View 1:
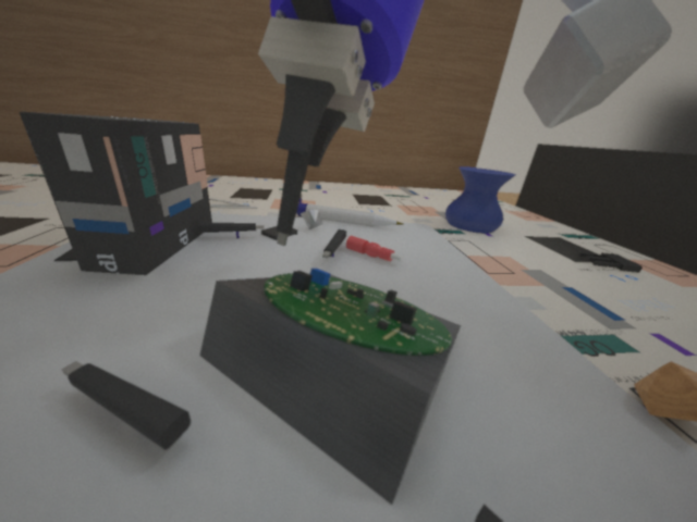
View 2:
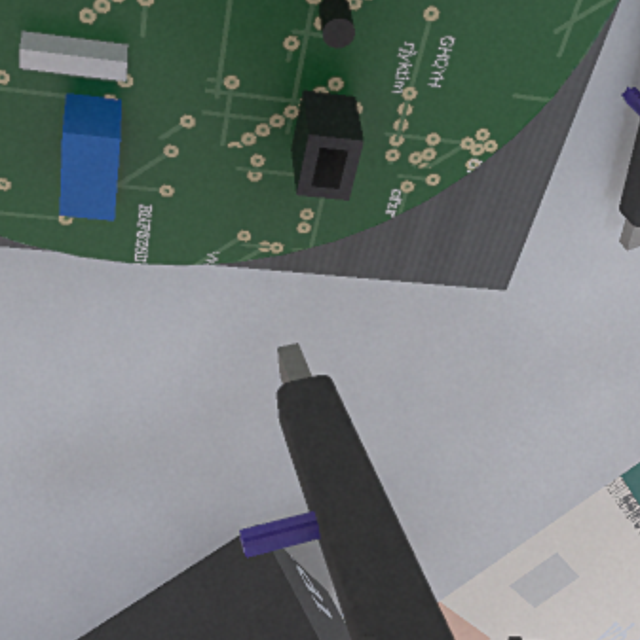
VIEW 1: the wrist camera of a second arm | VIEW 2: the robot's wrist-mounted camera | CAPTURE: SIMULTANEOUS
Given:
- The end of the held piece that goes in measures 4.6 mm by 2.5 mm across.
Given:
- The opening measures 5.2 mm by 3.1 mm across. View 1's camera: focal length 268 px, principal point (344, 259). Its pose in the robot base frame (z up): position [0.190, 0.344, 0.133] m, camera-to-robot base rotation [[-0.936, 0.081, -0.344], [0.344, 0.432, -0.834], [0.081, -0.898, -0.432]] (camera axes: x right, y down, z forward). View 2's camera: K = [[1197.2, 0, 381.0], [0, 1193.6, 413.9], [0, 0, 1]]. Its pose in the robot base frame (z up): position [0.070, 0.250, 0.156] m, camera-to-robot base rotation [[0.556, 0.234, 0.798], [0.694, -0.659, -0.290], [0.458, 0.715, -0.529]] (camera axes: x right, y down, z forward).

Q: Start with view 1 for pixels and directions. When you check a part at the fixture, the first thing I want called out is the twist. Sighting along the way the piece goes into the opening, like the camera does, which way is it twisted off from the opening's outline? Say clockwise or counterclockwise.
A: counterclockwise
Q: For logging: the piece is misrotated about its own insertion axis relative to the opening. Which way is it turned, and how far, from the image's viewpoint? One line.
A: counterclockwise 13 degrees
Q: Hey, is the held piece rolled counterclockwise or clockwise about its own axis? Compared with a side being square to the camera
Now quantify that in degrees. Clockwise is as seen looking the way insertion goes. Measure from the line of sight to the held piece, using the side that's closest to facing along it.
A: Hard to tell from this view: probably between 66° clockwise and 7° clockwise. A closer look or another angle would help.
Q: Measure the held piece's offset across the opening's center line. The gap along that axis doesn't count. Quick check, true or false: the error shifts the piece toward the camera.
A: False
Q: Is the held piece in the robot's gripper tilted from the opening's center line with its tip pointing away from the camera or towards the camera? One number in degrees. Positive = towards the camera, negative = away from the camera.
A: -11
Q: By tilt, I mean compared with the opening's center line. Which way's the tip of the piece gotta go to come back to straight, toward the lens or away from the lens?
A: Toward
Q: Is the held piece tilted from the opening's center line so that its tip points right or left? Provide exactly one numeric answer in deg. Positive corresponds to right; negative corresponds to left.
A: 2
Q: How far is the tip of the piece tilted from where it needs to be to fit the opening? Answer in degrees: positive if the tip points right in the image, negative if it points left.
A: +2°
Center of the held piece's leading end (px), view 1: (281, 244)
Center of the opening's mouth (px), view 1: (303, 273)
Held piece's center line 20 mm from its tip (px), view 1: (288, 209)
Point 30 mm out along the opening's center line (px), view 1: (318, 215)
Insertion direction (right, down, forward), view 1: [-0.27, 0.96, 0.13]
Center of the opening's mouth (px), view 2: (329, 168)
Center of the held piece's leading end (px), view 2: (288, 359)
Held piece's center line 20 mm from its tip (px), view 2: (338, 483)
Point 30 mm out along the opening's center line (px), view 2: (359, 366)
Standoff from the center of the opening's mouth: 9.5 mm
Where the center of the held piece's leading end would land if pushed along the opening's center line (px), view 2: (283, 302)
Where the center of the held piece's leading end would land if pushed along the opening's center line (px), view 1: (277, 261)
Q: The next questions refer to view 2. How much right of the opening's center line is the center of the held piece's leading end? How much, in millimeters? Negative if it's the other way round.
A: -7.1
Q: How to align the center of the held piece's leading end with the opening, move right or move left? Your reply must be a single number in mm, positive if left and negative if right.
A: -7.1
